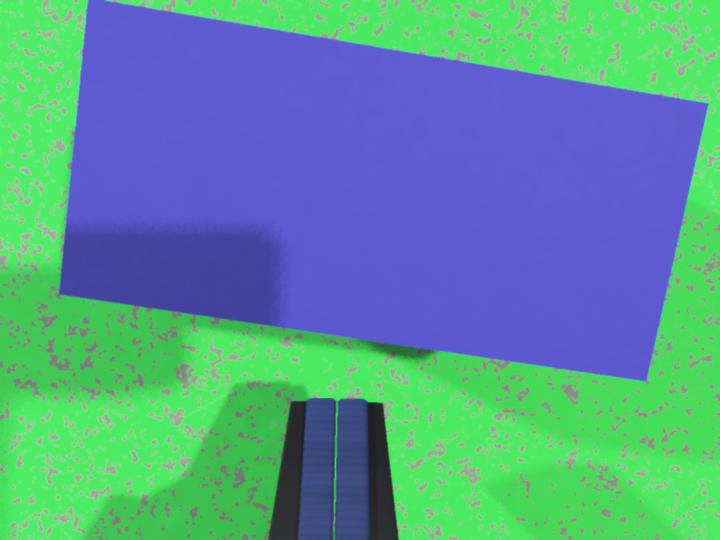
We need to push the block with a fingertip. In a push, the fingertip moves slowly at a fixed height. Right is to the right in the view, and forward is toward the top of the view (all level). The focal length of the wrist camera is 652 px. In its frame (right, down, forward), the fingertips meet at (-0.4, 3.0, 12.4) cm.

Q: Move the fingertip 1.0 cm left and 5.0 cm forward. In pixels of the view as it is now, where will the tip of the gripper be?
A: (278, 159)

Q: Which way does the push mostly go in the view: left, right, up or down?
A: up

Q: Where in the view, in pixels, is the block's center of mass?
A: (371, 194)

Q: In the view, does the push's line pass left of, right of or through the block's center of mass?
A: Left of it

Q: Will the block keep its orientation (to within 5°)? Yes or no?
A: No

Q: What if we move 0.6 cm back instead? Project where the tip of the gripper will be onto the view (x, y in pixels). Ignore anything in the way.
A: (336, 457)
